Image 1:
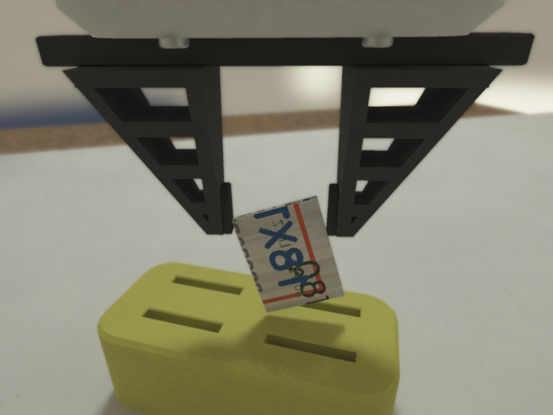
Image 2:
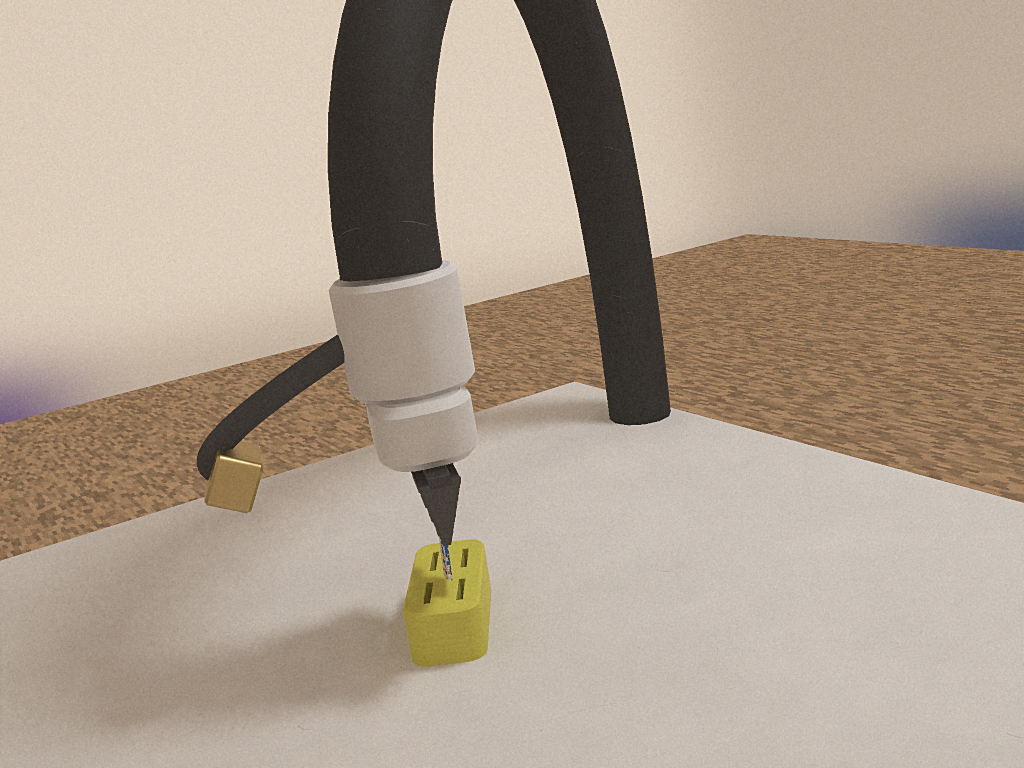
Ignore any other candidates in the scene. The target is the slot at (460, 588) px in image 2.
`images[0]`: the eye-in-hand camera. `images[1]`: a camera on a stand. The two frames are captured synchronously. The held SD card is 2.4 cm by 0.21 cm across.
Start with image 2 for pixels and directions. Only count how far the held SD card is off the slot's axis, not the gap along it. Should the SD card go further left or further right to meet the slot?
right

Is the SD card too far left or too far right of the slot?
left

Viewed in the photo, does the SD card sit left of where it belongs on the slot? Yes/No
Yes

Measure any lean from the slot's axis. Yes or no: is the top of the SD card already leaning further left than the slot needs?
no

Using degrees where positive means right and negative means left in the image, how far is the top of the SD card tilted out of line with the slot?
2°

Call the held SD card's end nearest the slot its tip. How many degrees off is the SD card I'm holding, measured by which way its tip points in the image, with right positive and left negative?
-2°

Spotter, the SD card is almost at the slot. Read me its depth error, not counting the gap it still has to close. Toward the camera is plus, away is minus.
-4.6 mm

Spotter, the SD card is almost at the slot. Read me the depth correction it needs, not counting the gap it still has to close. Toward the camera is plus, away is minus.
+4.6 mm

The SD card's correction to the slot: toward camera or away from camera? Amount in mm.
Toward camera, 4.6 mm.

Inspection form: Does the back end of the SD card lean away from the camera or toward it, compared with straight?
The back end leans 17° away from the camera.
